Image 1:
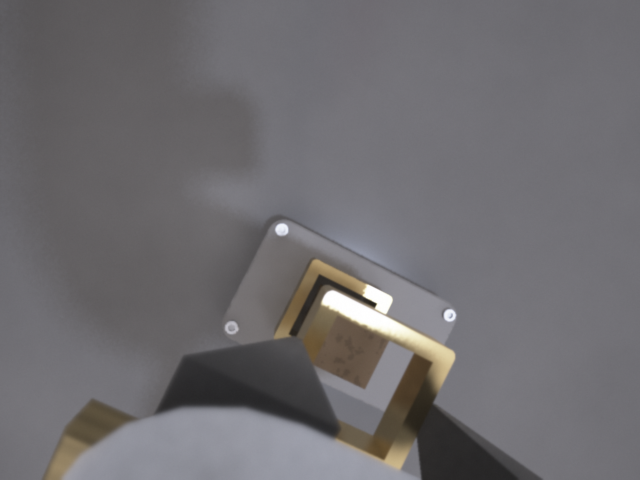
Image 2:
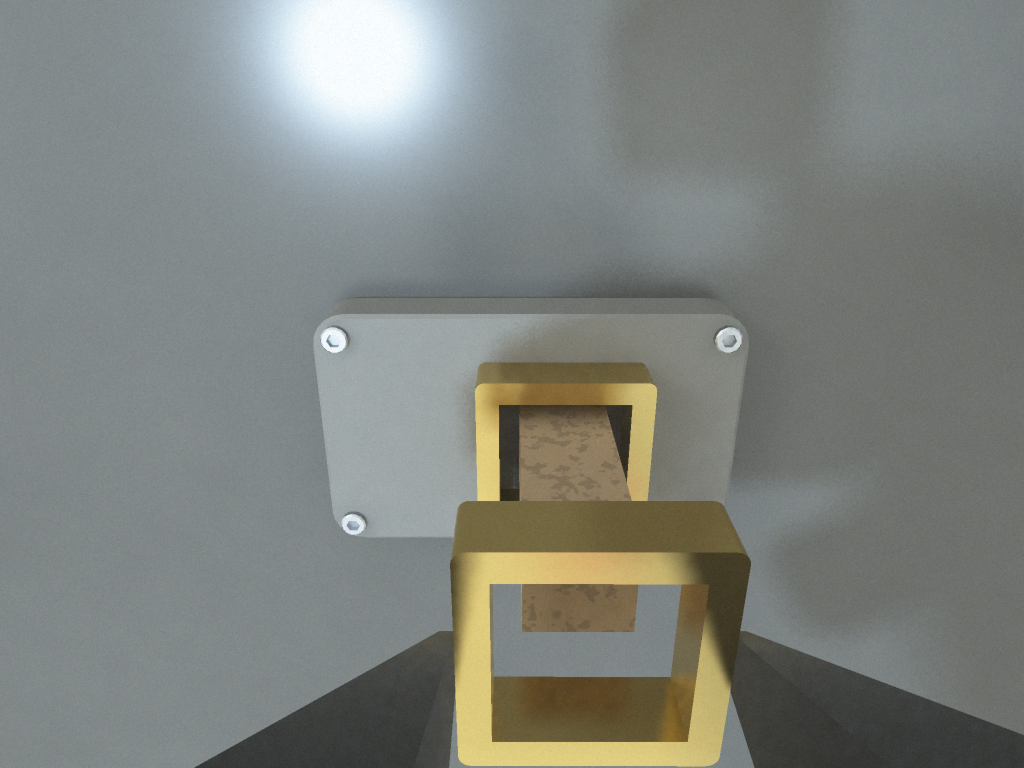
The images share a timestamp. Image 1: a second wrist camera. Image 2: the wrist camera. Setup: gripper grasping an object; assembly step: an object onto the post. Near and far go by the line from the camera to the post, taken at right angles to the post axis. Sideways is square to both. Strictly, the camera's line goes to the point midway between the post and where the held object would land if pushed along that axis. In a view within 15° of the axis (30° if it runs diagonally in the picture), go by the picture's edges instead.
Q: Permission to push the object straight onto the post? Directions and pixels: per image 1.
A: Yes. It's lined up and straight, so guide it straight on.
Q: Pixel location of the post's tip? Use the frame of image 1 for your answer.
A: (351, 348)
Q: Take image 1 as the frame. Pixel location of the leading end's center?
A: (352, 371)
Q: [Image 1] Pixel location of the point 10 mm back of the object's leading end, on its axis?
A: (359, 384)
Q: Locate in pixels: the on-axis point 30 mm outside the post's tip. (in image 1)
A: (375, 387)
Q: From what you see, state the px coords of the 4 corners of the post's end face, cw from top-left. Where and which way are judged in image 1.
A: (338, 307), (392, 334), (364, 389), (310, 363)
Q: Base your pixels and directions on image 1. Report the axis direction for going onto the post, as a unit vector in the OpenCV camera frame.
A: [-0.10, -0.02, 1.00]
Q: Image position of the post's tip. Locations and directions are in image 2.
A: (580, 586)
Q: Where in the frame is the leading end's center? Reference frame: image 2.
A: (585, 606)
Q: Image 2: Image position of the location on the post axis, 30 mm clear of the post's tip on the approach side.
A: (600, 736)
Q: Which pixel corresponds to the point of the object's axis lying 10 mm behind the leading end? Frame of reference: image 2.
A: (592, 654)
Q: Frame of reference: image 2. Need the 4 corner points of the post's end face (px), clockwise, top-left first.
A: (522, 538), (642, 538), (634, 631), (521, 631)
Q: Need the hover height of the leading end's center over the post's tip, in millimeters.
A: 10 mm
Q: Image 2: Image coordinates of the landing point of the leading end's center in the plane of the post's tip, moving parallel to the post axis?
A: (580, 567)
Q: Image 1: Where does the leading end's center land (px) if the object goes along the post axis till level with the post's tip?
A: (346, 360)
